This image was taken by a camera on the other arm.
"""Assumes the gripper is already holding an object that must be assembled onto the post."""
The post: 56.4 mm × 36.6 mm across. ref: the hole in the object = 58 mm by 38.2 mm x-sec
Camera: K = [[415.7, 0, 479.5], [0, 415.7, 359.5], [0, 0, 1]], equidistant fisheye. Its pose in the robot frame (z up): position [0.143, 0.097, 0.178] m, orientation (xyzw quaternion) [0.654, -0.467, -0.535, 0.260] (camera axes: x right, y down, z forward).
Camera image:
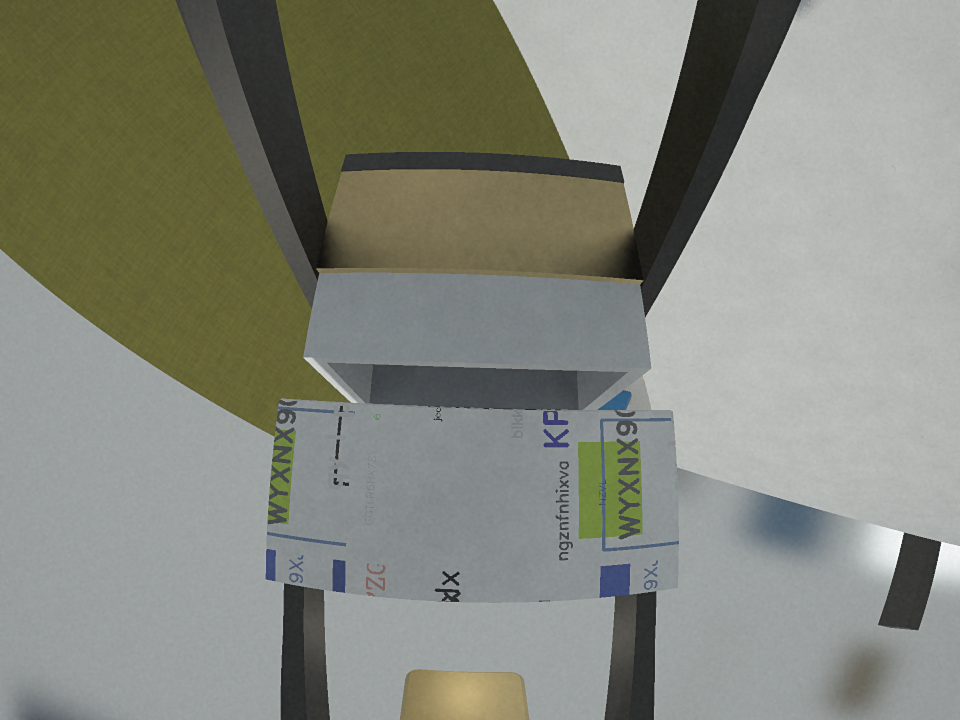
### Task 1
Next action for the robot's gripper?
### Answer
It's lined up and straight, so guide it straight on.

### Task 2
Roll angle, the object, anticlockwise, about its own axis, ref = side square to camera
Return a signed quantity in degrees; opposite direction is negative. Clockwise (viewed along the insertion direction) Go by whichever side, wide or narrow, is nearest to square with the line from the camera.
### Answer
-1

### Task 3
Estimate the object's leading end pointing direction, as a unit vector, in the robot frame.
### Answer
[0.00, 0.44, -0.90]

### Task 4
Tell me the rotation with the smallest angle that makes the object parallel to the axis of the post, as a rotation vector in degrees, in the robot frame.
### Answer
[0, 0, 0]

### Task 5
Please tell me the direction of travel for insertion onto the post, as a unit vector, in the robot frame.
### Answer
[0.00, 0.44, -0.90]
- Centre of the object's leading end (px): [474, 431]
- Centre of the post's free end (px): [475, 393]
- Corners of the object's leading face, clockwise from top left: [279, 397], [672, 409], [596, 446], [349, 439]
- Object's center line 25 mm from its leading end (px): [471, 562]
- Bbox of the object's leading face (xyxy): [279, 397, 672, 446]
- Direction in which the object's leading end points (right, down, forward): [0.02, -0.94, 0.33]

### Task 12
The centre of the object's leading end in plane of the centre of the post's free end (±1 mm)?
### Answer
No
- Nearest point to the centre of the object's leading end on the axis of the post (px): [474, 431]
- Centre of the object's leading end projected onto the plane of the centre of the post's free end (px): [475, 393]
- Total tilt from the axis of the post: 0 degrees
